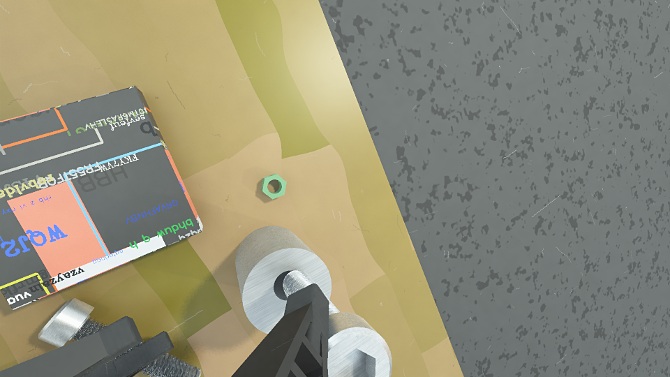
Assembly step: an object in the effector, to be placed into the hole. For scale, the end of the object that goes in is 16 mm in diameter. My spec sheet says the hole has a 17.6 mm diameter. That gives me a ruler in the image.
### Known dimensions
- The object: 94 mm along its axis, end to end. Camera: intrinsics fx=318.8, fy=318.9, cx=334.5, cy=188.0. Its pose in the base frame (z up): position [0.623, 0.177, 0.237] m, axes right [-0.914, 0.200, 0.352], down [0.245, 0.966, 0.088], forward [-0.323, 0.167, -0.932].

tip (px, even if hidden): (296, 283)
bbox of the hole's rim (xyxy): [273, 270, 303, 300]
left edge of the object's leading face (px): (283, 285)
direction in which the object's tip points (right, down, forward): [-0.29, 0.01, 0.96]
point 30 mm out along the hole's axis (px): (302, 308)
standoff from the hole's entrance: 2.7 mm
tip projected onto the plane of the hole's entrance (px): (295, 281)
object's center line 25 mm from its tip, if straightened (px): (308, 302)

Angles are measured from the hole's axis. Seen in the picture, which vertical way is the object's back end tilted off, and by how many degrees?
Up, 6°

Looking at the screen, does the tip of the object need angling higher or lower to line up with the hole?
Higher

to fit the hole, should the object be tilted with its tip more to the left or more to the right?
left

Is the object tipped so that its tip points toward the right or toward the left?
Its tip points toward the right.

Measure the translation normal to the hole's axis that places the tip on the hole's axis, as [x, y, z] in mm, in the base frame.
[4.0, 0.9, 0.0]

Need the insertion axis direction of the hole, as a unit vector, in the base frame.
[0.00, 0.00, -1.00]

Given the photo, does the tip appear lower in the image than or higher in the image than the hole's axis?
higher

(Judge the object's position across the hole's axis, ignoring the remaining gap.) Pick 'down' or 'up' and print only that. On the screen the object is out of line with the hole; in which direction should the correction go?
down

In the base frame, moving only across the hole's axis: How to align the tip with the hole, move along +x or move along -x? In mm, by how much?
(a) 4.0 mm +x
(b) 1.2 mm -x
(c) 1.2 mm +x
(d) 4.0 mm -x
a
